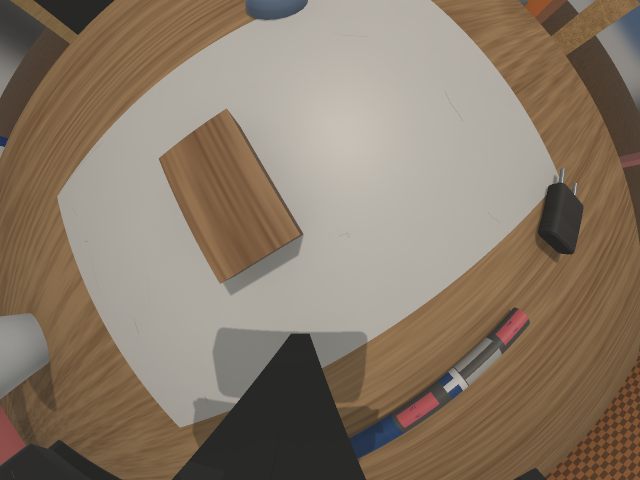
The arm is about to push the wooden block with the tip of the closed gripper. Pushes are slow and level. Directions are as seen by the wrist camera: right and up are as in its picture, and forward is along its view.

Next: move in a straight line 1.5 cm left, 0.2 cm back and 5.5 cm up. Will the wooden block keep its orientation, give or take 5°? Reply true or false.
false

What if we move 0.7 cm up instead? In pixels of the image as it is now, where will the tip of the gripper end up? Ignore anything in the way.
(300, 329)
